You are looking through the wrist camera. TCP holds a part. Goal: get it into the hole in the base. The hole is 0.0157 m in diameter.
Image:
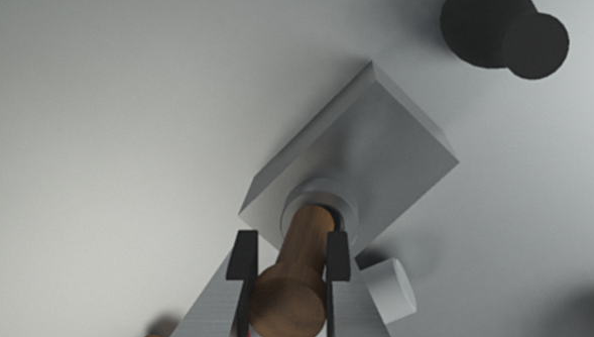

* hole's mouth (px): (319, 226)
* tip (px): (312, 224)
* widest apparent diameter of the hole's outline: 43 px
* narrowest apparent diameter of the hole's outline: 39 px
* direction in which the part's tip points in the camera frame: [0.06, -0.30, 0.95]
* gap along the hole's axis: 1.9 mm
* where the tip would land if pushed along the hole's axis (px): (312, 222)

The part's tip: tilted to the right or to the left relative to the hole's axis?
right

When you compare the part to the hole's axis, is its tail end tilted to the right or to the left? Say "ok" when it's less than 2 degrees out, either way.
left
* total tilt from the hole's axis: 4 degrees
